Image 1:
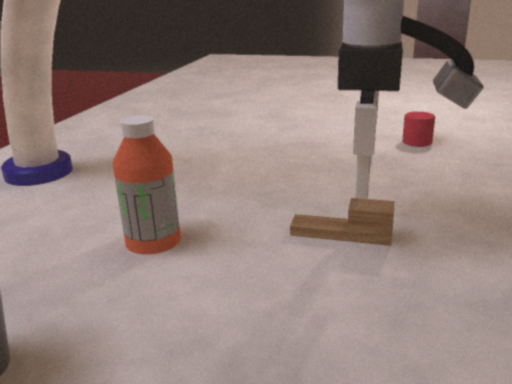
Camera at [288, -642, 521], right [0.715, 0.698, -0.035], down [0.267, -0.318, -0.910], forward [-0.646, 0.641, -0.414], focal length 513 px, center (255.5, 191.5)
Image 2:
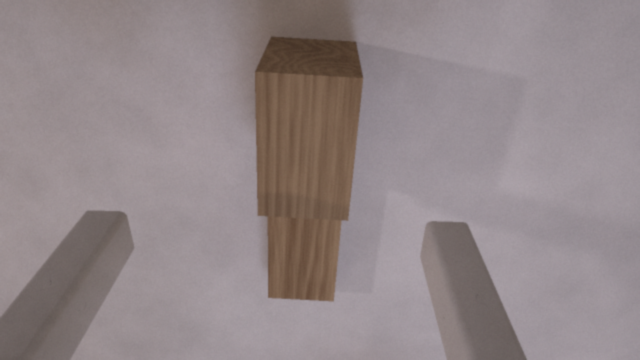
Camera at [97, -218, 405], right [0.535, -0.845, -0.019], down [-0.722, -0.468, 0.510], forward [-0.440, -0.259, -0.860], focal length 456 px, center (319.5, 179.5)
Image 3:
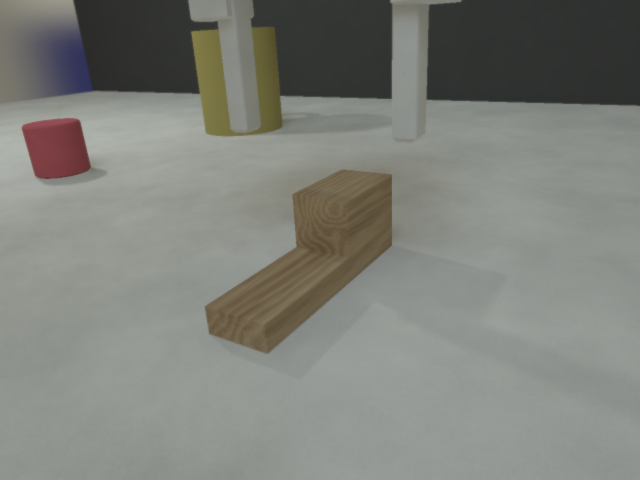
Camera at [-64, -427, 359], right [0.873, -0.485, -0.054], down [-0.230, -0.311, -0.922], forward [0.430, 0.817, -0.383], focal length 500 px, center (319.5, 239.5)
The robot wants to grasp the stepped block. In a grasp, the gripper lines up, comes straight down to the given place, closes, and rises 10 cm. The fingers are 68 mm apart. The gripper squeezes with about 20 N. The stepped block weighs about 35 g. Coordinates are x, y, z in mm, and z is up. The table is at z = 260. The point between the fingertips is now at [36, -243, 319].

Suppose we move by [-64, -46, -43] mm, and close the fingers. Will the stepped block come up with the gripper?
No

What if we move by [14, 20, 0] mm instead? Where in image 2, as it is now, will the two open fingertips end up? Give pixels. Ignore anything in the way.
[65, 139] and [387, 149]

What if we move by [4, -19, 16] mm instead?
[196, 297] and [515, 307]

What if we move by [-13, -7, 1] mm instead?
[138, 277] and [411, 286]

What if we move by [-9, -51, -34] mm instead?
[303, 251] and [505, 257]

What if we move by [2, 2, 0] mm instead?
[128, 219] and [420, 228]

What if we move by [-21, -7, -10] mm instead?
[144, 270] and [388, 278]

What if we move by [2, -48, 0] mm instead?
[311, 303] and [571, 311]

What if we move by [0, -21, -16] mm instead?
[227, 227] and [472, 235]
